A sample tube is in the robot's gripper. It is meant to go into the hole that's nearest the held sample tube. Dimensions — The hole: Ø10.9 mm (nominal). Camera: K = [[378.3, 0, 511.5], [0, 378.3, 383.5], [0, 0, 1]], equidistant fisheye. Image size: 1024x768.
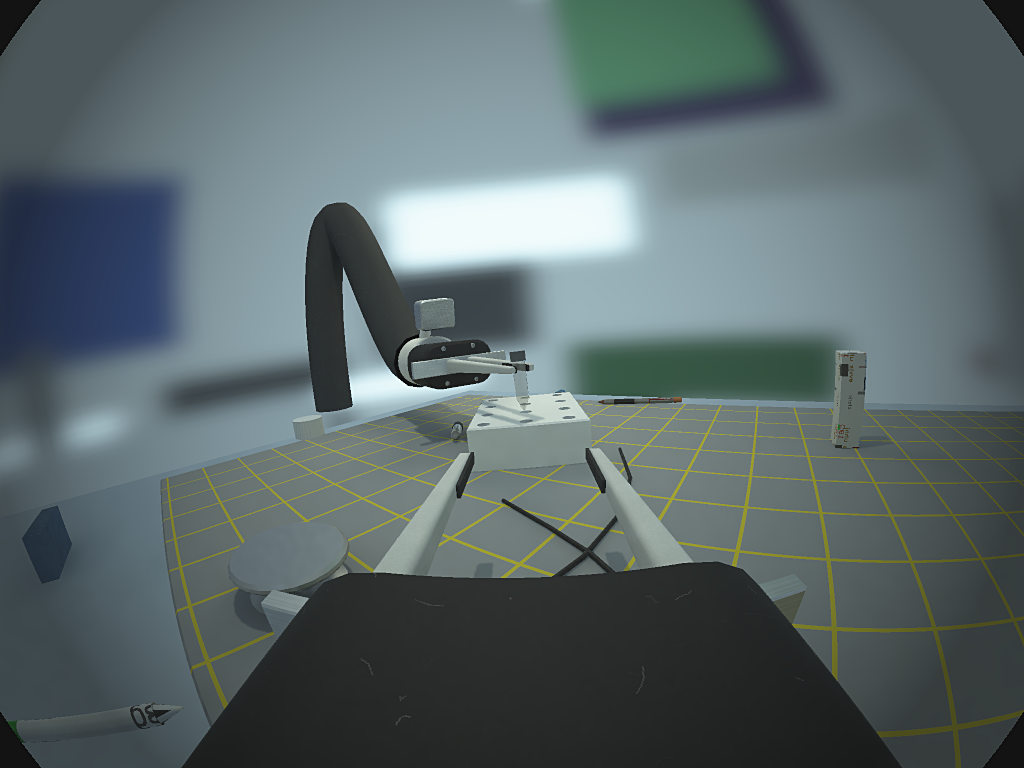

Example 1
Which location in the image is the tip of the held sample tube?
[524, 409]
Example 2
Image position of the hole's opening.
[526, 421]
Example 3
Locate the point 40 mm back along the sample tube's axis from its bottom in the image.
[518, 359]
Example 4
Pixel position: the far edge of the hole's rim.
[526, 419]
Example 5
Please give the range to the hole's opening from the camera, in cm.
30.6 cm
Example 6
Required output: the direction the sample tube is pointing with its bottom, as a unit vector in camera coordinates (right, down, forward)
[0.12, 0.99, 0.09]
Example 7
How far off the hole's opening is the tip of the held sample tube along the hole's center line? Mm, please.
10.0 mm
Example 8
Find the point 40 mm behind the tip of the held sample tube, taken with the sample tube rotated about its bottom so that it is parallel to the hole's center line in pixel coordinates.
[519, 359]
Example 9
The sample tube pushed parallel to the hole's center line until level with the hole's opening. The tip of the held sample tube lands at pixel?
[525, 421]
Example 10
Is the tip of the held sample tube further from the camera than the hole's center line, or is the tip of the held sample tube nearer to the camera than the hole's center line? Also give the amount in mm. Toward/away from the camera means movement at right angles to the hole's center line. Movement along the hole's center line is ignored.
Unclear from this view: somewhere between 13.0 mm nearer and 1.0 mm further. A closer look or another angle would help.
